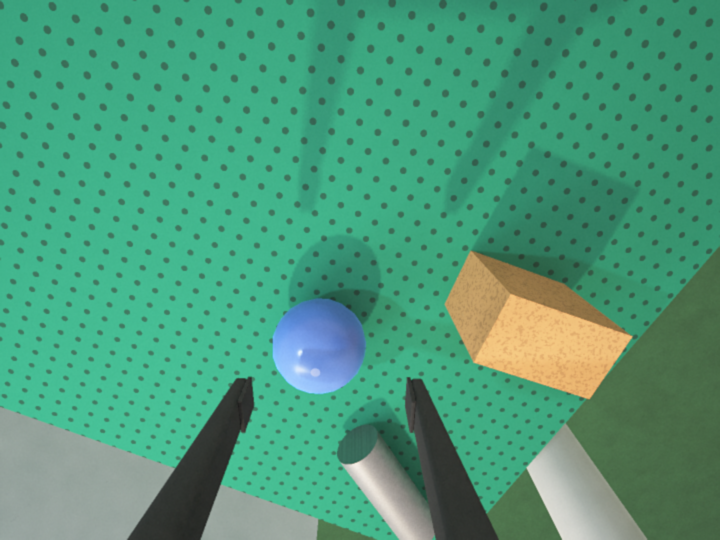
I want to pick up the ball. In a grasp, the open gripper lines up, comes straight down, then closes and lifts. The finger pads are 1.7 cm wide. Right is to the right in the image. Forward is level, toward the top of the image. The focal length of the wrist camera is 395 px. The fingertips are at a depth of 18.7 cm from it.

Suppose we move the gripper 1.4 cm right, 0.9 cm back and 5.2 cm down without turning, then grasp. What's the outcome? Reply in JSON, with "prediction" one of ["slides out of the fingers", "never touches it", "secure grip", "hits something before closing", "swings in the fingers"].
{"prediction": "hits something before closing"}
